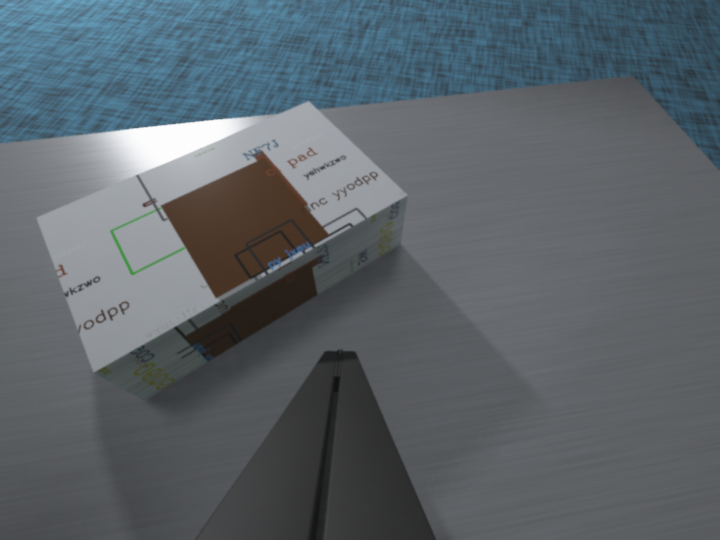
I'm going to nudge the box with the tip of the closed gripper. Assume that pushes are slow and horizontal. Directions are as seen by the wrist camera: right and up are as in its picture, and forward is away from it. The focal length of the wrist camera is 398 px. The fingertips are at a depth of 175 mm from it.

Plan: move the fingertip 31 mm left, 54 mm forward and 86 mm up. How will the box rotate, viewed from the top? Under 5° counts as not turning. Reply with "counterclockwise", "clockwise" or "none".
counterclockwise

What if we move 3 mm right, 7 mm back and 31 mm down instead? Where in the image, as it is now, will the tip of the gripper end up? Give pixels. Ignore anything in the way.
[346, 434]
